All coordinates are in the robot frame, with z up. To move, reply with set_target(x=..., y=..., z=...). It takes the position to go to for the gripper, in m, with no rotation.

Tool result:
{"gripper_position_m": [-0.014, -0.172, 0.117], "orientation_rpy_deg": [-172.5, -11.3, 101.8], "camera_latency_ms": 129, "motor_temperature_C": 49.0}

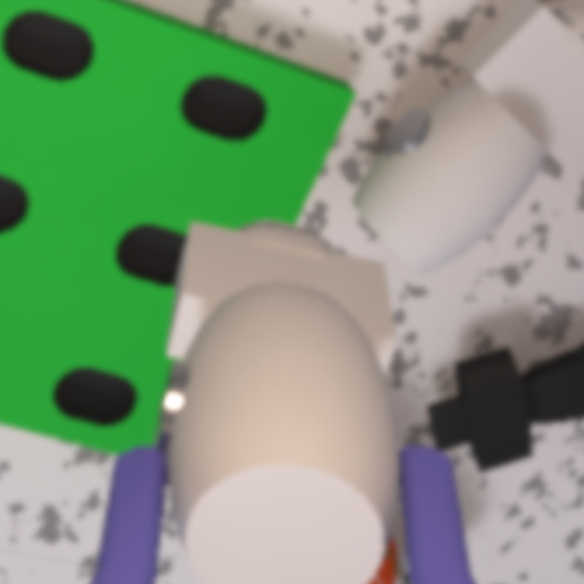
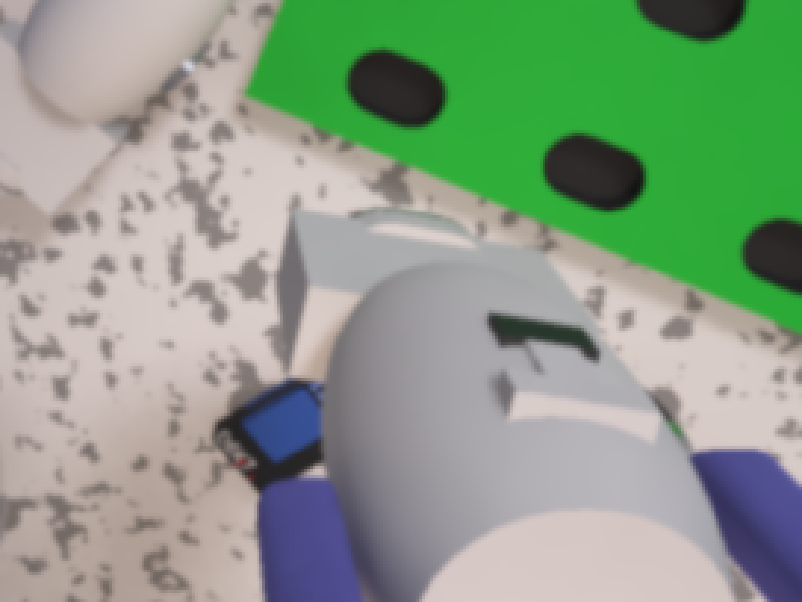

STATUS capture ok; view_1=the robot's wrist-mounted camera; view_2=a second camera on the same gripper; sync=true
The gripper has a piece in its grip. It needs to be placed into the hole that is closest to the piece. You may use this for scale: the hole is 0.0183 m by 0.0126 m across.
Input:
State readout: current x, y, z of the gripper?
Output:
[-0.014, -0.172, 0.117]
